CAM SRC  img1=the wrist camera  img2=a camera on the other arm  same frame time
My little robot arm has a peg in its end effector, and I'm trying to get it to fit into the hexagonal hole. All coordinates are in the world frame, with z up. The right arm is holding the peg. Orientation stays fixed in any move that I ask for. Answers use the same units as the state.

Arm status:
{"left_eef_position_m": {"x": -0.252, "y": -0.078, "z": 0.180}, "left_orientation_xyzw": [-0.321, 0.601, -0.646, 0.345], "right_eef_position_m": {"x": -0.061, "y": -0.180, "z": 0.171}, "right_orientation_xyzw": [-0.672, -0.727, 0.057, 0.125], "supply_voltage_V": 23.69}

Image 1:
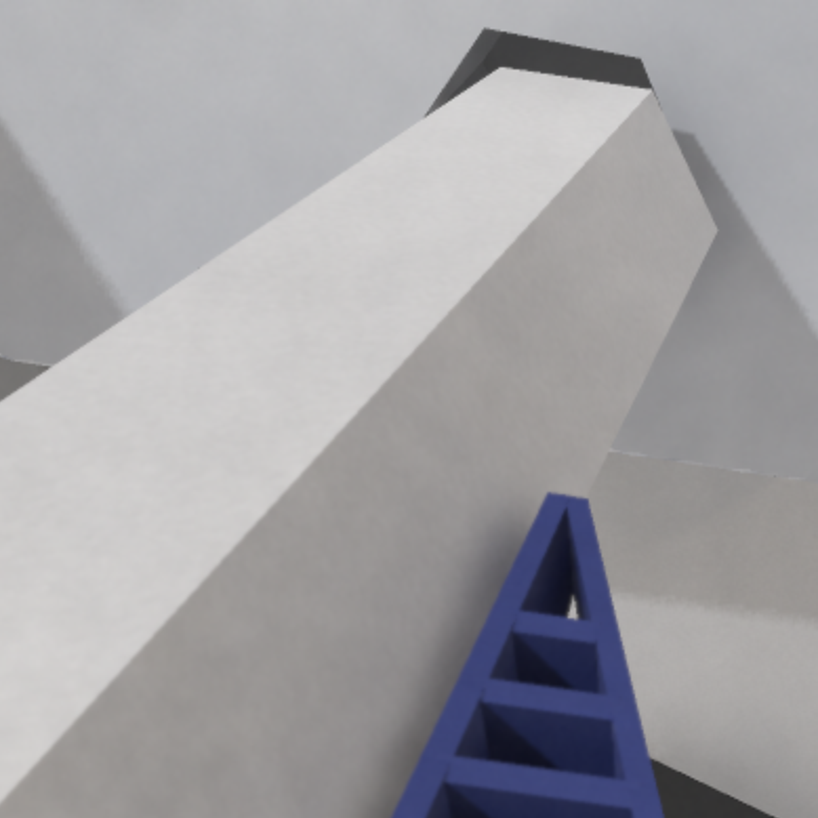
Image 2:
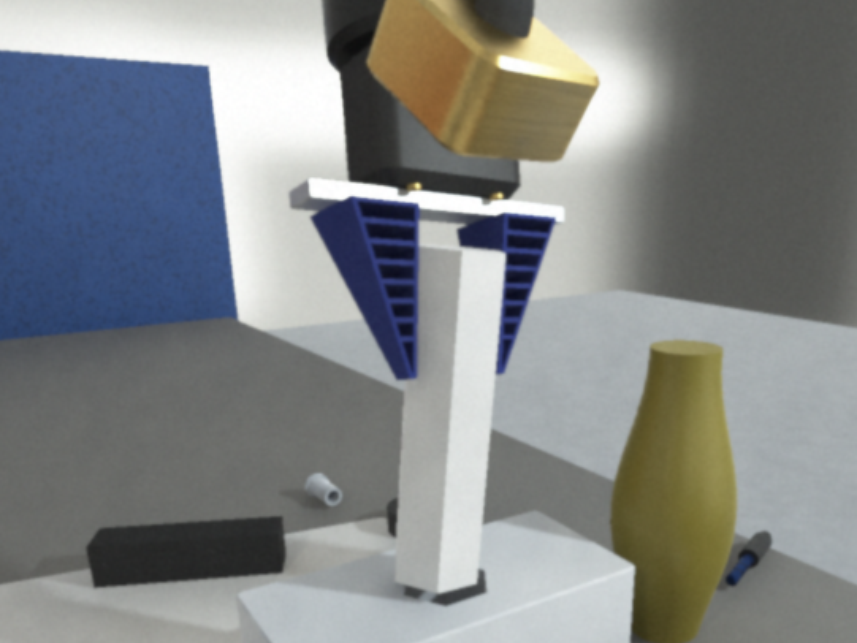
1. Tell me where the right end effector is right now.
{"x": -0.061, "y": -0.180, "z": 0.171}
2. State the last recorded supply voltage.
23.69 V
